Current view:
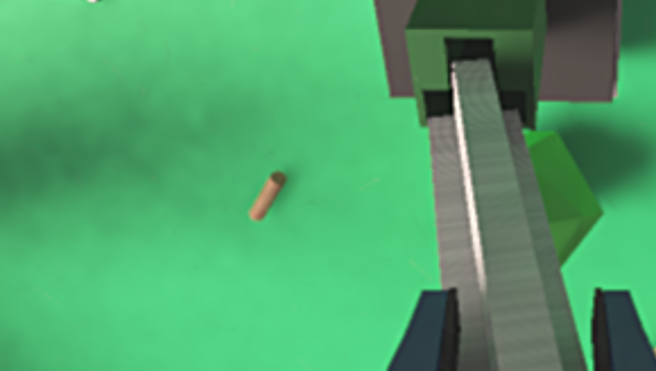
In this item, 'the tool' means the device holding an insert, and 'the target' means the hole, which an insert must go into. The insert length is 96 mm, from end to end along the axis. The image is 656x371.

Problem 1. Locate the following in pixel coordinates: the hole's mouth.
[473, 82]
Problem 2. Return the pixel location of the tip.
[472, 100]
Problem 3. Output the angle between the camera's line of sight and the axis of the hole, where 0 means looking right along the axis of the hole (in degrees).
37.4
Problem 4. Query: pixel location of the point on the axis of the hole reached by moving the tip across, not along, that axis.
[471, 88]
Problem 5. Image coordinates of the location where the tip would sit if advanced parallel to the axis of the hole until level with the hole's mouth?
[473, 93]
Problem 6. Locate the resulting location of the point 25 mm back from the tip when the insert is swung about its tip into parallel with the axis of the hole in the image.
[457, 165]
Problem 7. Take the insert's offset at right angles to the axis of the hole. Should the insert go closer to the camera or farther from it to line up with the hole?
Closer
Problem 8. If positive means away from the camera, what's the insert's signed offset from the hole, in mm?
+4 mm
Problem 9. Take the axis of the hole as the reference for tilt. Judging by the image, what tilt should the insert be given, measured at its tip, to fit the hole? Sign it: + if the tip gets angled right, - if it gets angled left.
12.9°
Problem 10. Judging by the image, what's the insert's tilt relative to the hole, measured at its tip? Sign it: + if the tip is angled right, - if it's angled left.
-12.9°
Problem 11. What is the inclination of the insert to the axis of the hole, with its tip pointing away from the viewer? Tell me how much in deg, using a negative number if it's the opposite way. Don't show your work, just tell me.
6.8
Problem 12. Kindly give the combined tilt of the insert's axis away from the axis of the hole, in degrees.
14.6
